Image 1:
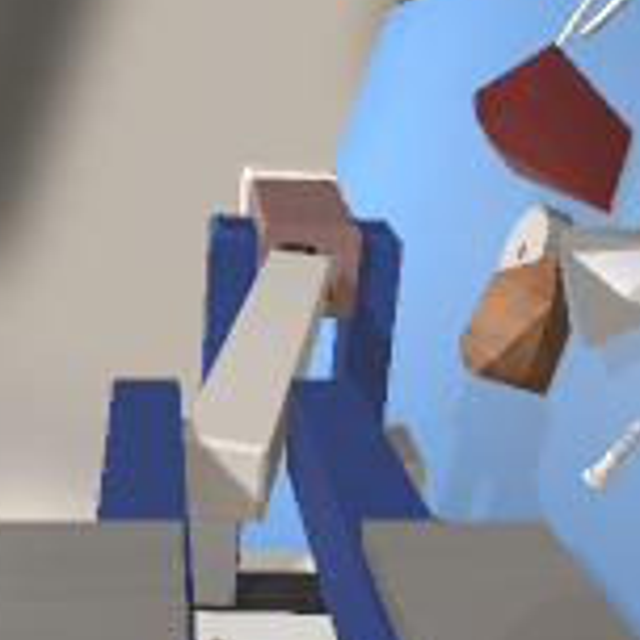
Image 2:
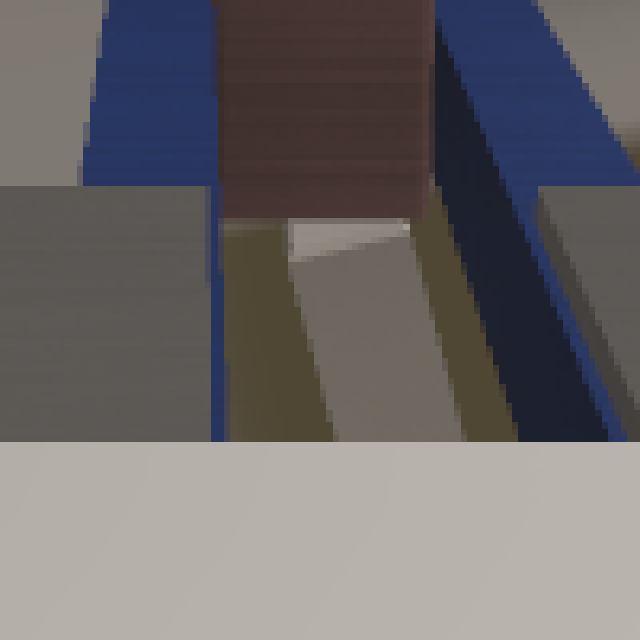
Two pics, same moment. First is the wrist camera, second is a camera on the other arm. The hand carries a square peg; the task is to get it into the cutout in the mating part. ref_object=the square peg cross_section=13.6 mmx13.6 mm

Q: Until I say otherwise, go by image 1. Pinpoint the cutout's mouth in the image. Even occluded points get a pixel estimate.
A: [309, 272]

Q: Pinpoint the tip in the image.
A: [298, 279]

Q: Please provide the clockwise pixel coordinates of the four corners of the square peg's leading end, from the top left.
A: [275, 252], [326, 259], [321, 306], [271, 299]

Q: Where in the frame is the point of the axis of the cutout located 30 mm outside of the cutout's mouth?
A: [328, 326]

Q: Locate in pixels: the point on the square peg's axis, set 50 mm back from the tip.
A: [260, 378]

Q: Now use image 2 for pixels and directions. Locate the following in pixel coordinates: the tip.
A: [340, 211]

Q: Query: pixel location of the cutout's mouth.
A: [314, 173]

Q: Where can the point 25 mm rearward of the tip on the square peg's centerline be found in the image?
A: [394, 412]

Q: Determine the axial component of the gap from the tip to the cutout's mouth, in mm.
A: 4.5 mm

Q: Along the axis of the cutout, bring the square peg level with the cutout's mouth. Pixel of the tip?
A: [341, 173]

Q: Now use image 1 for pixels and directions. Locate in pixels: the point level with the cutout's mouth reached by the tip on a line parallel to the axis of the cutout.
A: [296, 272]

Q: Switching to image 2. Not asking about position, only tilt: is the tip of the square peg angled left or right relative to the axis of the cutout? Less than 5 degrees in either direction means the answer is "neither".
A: Left

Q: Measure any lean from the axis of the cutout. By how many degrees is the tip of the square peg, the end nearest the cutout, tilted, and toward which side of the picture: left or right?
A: 15° to the left

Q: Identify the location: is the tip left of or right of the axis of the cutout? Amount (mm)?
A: Right, 3.0 mm

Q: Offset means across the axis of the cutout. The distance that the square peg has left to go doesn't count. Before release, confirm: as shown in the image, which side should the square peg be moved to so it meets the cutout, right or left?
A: Left

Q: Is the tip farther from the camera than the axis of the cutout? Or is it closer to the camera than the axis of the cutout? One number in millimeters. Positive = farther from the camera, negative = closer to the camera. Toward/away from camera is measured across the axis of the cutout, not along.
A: 0.3
